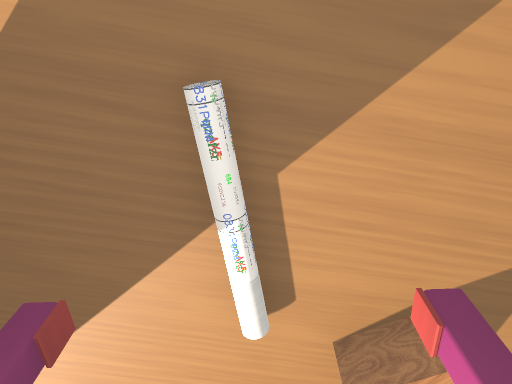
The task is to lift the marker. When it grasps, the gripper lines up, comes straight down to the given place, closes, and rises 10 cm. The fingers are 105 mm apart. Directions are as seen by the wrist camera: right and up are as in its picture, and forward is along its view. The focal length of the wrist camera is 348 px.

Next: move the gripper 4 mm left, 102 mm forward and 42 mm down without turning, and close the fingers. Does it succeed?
Yes

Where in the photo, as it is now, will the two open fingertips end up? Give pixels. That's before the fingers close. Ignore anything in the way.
(154, 324) and (329, 319)

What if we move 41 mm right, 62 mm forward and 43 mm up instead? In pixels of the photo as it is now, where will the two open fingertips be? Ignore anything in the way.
(223, 180) and (441, 171)

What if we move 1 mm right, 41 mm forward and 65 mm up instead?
(125, 129) and (371, 117)

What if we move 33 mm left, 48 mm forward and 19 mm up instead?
(54, 234) and (288, 224)
